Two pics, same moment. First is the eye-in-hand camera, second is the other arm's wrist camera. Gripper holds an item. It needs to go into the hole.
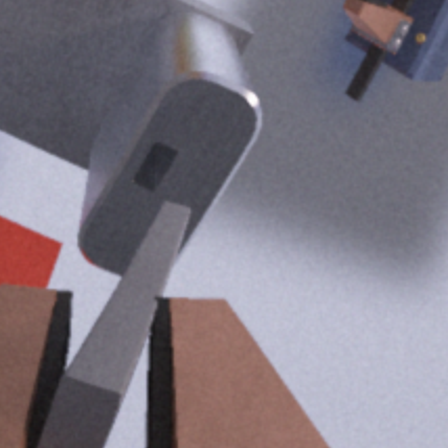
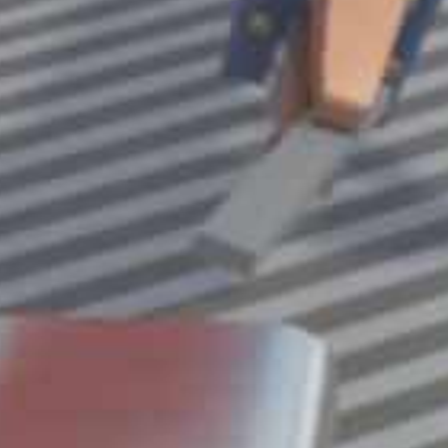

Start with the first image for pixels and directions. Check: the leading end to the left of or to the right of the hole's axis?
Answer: Right
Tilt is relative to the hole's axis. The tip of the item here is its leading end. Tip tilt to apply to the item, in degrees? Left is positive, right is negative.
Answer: +7°
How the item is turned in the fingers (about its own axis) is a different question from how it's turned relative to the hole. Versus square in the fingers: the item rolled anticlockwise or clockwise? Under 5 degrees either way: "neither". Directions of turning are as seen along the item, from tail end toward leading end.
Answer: Clockwise
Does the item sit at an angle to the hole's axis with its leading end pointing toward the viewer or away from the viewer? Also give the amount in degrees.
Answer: Away, 19 degrees
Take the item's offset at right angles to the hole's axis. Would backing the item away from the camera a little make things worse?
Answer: No
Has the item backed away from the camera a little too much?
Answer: No
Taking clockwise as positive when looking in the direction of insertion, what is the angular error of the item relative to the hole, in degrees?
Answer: -13°
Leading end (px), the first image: [169, 231]
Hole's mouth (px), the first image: [154, 167]
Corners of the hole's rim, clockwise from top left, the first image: [155, 140], [179, 151], [154, 192], [131, 182]
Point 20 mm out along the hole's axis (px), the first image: [155, 208]
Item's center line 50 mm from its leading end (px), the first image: [131, 316]
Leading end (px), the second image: [223, 255]
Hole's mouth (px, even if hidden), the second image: [183, 389]
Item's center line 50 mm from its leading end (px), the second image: [315, 148]
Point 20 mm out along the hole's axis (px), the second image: [201, 307]
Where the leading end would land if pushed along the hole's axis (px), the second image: [196, 383]
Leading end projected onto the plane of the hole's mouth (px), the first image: [165, 161]
